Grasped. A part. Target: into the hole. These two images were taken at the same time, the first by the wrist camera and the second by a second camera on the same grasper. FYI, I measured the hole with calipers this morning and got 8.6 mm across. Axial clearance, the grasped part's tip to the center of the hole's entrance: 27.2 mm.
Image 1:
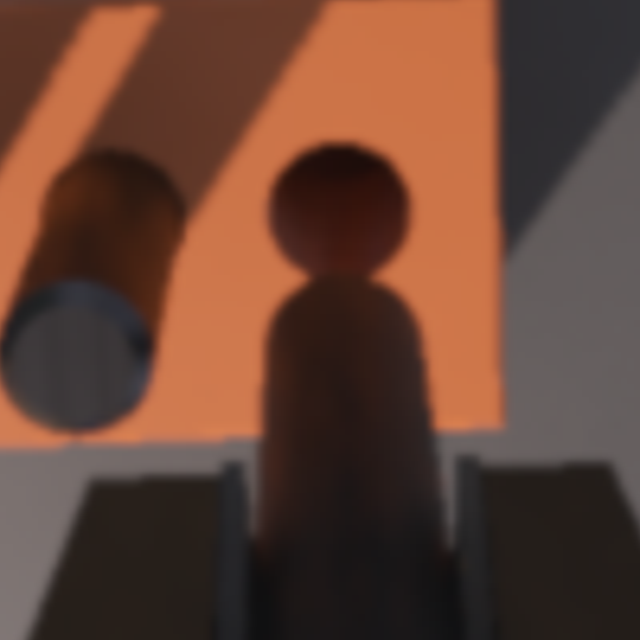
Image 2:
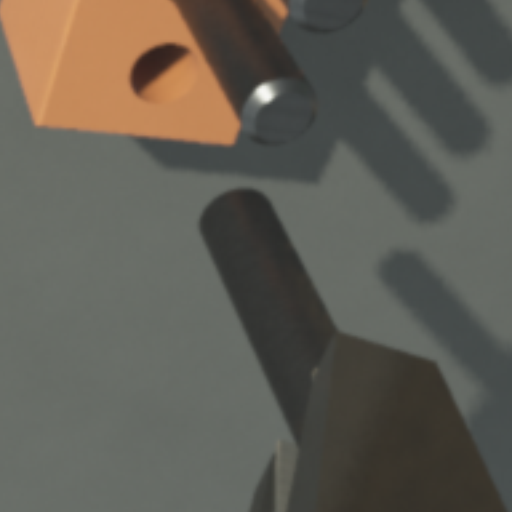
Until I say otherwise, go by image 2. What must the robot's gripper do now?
It's lined up and straight, so guide it straight in.
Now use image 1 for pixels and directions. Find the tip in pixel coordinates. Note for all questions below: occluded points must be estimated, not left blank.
(343, 345)
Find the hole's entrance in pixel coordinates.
(339, 212)
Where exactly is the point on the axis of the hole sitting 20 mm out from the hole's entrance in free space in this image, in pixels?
(342, 305)
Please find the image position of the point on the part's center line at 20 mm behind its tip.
(349, 478)
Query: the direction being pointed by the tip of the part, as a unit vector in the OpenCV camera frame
[-0.01, -0.34, 0.94]
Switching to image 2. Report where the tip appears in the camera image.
(232, 212)
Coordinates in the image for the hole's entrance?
(164, 73)
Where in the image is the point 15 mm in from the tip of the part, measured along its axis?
(280, 309)
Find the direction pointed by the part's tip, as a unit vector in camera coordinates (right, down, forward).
[-0.36, -0.72, 0.60]
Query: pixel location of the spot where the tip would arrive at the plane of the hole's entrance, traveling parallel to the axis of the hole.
(164, 73)
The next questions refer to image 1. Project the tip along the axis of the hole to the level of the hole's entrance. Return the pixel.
(339, 213)
